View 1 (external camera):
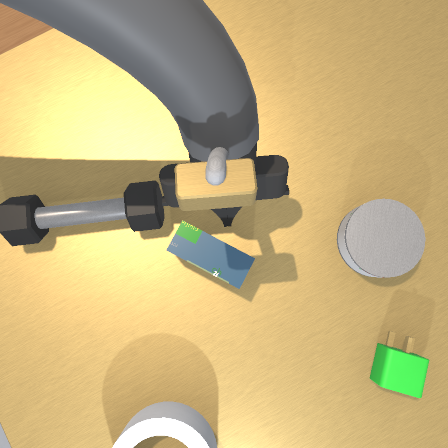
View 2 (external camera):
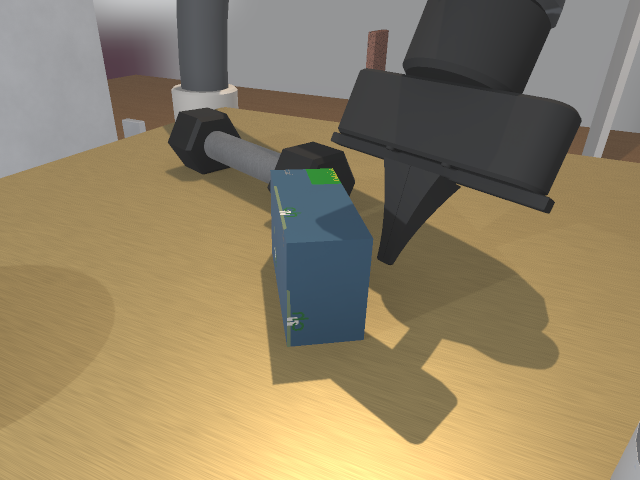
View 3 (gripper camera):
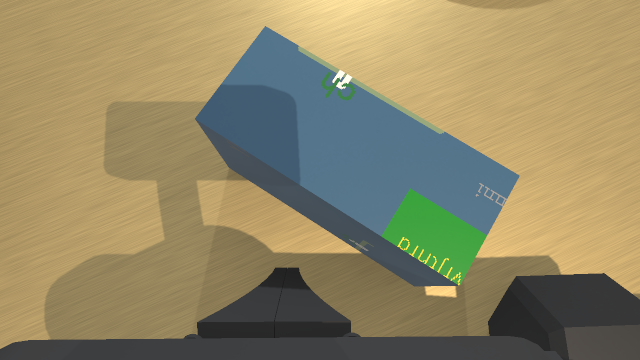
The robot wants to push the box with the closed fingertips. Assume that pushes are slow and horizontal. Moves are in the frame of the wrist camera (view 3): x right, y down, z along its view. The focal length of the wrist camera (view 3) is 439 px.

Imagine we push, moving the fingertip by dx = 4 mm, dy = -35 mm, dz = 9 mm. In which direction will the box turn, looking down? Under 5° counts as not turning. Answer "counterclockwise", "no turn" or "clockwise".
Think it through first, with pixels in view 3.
The push goes from [287, 272] to [300, 171].
In view 3, it goes mostly up.
The center of mass is at [348, 171]. Projected to the push's height, it's at [345, 179].
The push's line passes left of the center of mass.
Pushing up, left of the center of mass, turns it clockwise.
Answer: clockwise

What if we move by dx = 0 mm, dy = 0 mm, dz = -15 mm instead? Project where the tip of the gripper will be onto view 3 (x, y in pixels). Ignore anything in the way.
[283, 282]
